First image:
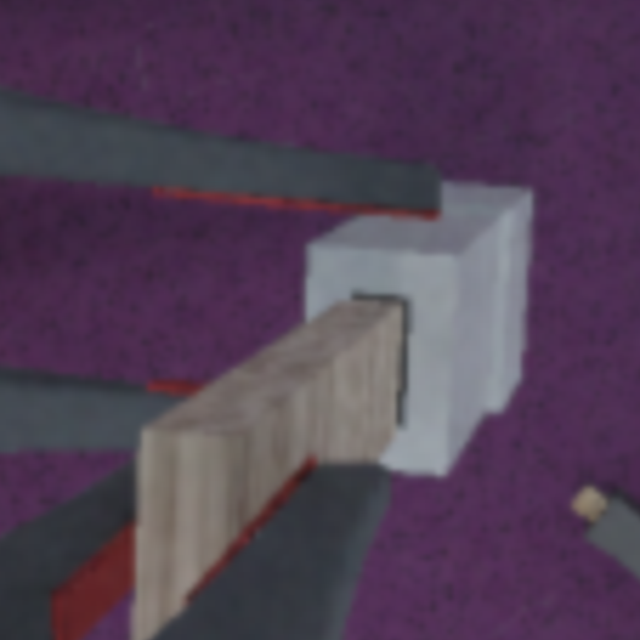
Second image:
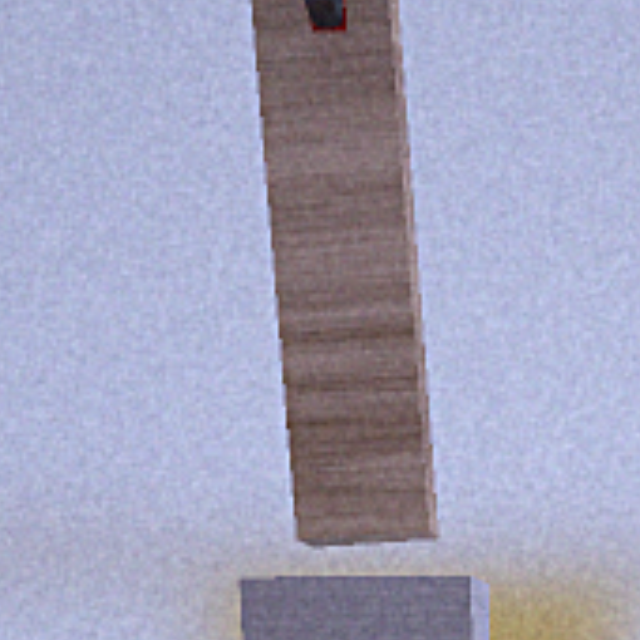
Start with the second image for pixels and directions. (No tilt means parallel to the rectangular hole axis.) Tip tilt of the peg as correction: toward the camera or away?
As correction, the tip should be tilted 3° away from the camera.
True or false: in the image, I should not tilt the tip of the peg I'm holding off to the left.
False
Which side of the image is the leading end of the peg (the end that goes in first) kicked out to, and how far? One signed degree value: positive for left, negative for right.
-3°
